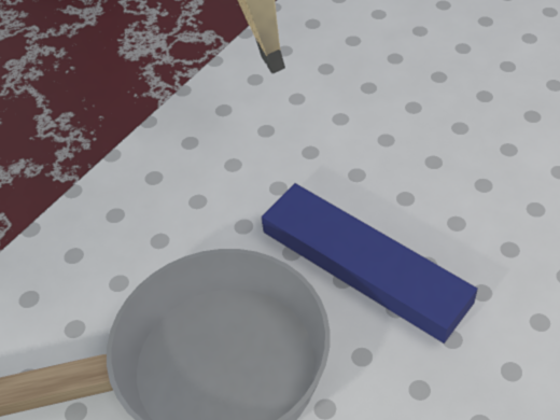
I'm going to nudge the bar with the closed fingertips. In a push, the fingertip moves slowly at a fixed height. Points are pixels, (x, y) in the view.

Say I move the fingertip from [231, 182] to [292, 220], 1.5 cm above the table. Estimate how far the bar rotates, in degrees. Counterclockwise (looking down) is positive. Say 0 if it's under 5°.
0
